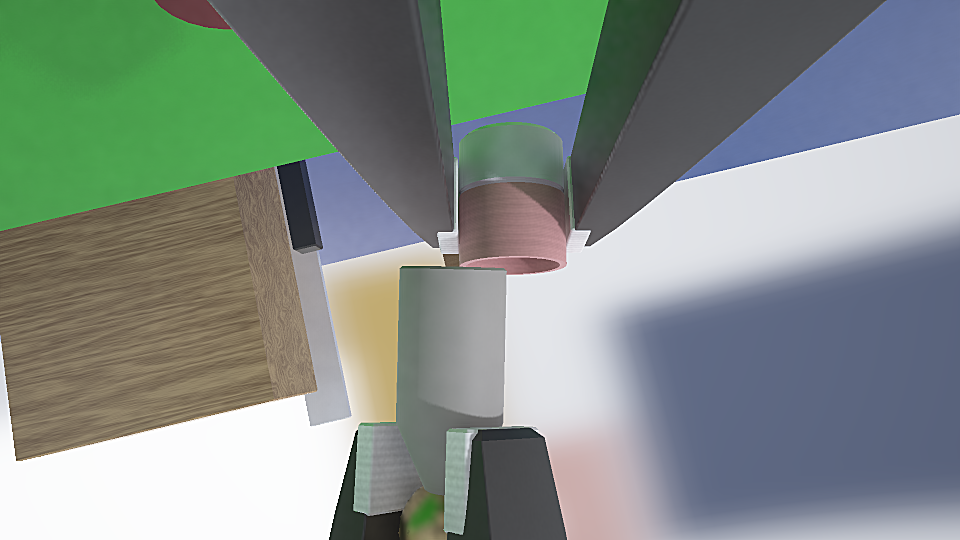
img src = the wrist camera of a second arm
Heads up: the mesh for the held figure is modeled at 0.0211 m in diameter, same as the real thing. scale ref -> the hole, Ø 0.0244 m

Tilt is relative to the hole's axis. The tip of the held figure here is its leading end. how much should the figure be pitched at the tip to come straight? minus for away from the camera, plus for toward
-9.3°
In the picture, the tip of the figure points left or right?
right
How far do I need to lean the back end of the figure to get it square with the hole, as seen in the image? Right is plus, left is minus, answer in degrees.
2.0°
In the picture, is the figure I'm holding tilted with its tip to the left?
No
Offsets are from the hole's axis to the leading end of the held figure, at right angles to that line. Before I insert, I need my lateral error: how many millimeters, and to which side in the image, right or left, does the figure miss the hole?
13 mm, left
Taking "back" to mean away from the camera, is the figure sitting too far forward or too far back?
too far forward
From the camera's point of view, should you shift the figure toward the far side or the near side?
The far side
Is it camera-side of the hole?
Yes.
